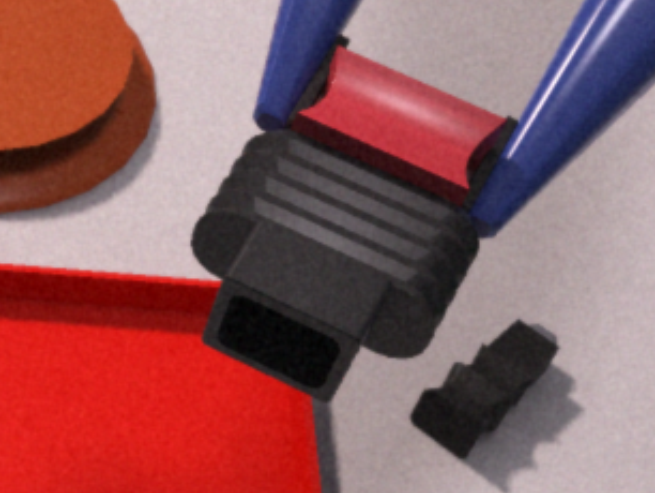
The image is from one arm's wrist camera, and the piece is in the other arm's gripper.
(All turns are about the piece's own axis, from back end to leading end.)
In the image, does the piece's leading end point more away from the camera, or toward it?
Toward
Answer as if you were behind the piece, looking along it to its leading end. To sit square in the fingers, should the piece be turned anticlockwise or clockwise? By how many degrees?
Anticlockwise, 3 degrees
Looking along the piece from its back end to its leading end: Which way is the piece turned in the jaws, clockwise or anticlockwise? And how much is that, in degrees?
Clockwise, 3 degrees
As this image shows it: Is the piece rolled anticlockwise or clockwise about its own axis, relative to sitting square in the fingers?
Anticlockwise
